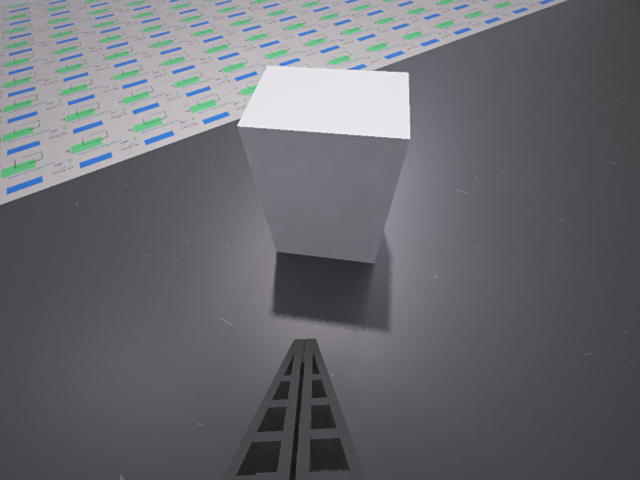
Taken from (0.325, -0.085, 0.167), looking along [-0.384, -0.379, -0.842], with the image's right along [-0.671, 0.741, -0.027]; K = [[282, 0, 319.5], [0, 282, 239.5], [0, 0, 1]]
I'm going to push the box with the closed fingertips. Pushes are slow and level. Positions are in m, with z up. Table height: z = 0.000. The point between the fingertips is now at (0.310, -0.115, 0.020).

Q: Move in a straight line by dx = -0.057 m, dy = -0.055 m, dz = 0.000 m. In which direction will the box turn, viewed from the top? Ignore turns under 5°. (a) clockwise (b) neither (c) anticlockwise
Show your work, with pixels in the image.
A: The push goes from (305, 346) to (305, 219).
In the image, it goes mostly up.
The center of mass is at (329, 180). Projected to the push's height, it's at (329, 211).
The push's line passes left of the center of mass.
Pushing up, left of the center of mass, turns it clockwise.
Answer: a

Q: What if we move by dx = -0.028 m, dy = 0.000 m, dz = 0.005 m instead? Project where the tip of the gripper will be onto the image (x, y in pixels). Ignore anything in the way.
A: (342, 302)

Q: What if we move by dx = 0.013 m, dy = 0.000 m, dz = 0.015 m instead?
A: (281, 362)

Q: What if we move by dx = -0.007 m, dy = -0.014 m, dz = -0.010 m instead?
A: (296, 323)
